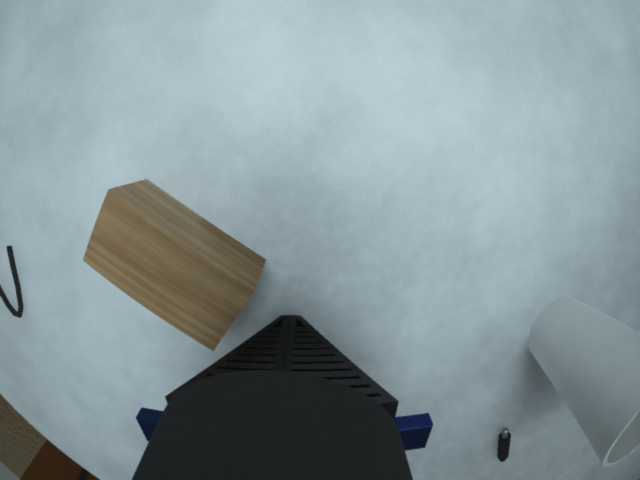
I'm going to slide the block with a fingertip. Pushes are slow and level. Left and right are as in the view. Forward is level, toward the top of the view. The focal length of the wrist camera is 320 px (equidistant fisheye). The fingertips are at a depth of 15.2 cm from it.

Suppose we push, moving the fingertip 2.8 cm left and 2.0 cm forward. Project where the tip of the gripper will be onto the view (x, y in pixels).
(230, 284)

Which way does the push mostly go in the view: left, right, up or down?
left

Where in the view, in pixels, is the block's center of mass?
(174, 260)

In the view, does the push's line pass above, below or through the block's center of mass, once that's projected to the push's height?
Through it

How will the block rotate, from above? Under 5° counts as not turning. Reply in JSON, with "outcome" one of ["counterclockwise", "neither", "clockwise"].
{"outcome": "neither"}

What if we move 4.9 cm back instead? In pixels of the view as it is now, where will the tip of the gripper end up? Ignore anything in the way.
(294, 393)

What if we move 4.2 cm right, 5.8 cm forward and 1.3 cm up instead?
(390, 208)
